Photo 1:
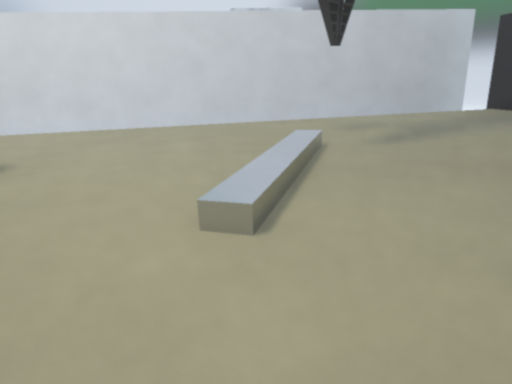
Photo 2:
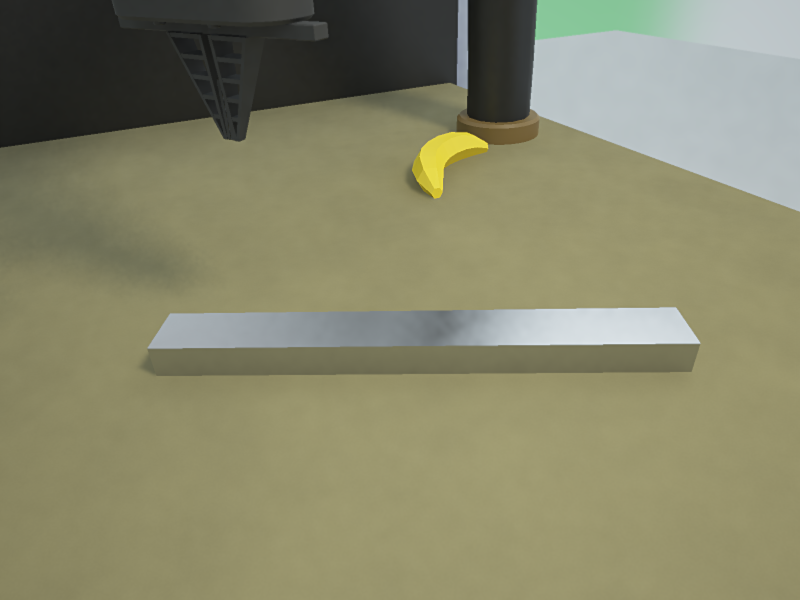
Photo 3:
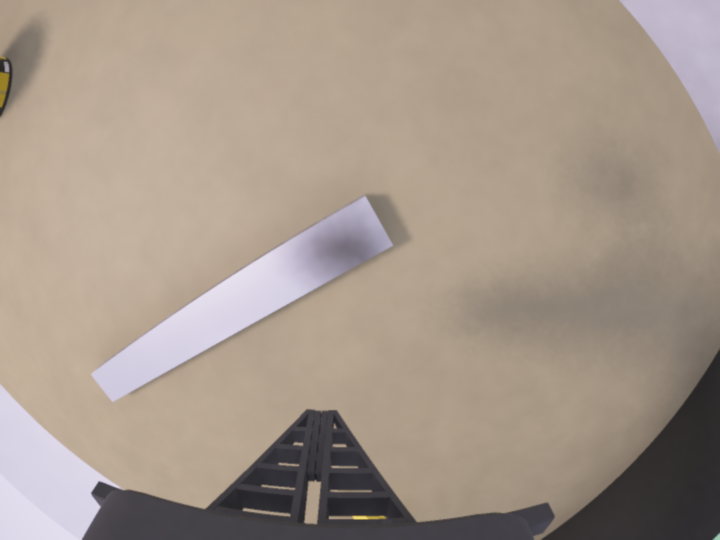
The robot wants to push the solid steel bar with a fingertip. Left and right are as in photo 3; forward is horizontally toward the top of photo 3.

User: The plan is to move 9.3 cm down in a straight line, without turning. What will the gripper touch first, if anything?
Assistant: Nothing
